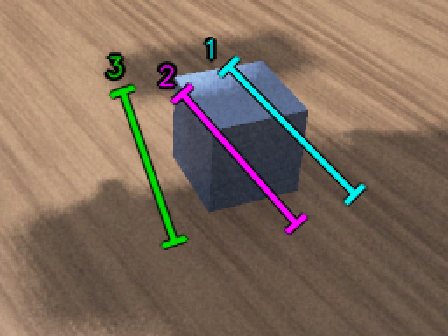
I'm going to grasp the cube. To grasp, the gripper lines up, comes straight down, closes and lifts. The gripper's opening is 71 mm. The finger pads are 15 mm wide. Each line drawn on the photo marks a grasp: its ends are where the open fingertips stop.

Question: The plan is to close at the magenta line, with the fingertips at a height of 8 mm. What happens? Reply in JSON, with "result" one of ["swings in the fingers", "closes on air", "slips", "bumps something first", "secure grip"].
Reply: {"result": "secure grip"}
